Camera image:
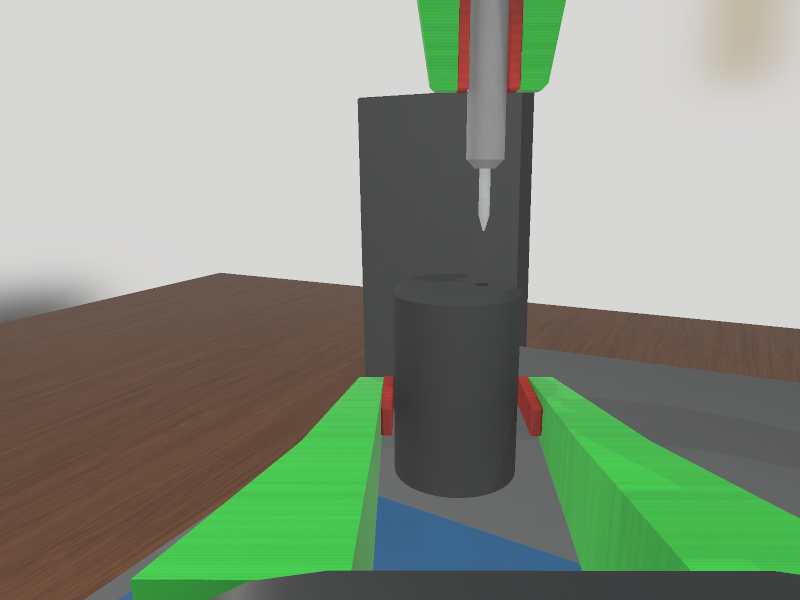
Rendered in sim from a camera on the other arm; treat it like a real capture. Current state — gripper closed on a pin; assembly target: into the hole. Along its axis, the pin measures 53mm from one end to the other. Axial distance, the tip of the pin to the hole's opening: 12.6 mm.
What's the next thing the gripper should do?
It's lined up and straight, so guide it straight in.
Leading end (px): (483, 231)
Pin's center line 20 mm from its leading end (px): (485, 141)
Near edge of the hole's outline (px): (482, 286)
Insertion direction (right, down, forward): [0.00, 0.98, 0.22]
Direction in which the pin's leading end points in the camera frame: [0.00, 0.98, 0.22]
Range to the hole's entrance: 14.7 cm
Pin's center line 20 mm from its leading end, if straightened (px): (485, 141)
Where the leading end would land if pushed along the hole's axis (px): (482, 284)
